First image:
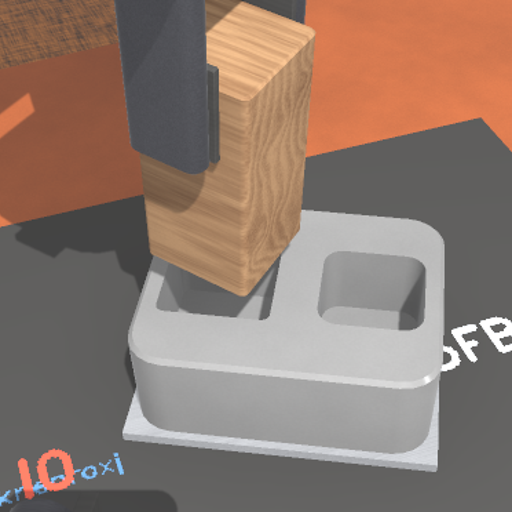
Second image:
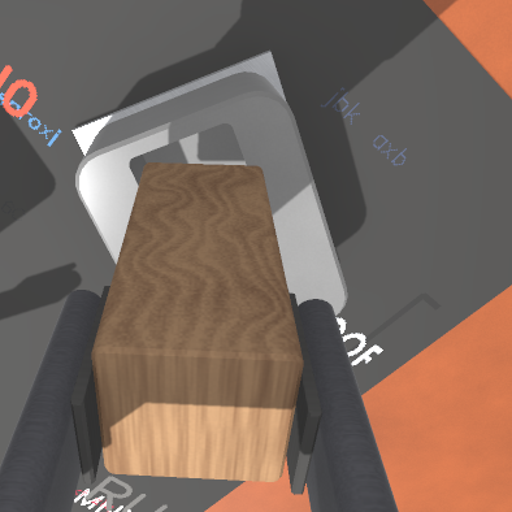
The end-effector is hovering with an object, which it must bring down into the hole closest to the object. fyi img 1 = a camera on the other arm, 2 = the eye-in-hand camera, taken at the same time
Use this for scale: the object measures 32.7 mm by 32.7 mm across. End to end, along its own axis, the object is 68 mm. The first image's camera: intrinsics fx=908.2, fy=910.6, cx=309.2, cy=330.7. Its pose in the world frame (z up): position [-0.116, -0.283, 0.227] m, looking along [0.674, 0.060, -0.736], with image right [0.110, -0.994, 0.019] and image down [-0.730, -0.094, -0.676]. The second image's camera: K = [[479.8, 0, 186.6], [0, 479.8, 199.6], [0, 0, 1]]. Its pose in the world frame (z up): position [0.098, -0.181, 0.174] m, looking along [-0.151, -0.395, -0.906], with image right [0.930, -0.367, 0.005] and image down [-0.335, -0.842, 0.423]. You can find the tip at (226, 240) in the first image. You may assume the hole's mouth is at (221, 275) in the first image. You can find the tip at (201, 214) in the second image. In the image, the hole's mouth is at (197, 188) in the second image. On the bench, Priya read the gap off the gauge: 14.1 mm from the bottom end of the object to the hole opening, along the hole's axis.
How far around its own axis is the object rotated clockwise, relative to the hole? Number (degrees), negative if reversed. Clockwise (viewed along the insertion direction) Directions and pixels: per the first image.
22

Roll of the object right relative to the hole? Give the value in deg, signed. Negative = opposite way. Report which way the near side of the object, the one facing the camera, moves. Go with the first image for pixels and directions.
-22

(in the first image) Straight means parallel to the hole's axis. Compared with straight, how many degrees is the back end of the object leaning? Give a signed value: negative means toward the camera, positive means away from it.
-5°

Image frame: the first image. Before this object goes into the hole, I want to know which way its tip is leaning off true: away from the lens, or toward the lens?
Away from the lens

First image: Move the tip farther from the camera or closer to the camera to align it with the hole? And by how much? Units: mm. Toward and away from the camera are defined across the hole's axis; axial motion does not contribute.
0 mm

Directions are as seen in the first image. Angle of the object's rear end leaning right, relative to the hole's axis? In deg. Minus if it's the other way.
2

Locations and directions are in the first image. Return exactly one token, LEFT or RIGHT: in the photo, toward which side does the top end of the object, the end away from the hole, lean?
RIGHT

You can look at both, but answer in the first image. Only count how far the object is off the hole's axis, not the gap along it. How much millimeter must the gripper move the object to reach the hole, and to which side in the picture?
2 mm to the left

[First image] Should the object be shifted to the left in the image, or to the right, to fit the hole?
It should be shifted to the left.
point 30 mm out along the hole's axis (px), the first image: (215, 197)
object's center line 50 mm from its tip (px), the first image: (224, 101)
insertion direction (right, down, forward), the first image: [-0.02, 0.68, 0.74]
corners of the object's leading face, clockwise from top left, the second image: (146, 163), (260, 167), (251, 259), (149, 255)
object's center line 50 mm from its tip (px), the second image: (197, 343)
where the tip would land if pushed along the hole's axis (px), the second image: (200, 194)
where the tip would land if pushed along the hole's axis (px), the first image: (228, 275)

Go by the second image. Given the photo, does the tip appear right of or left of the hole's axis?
right

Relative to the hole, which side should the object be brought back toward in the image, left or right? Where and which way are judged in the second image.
Left
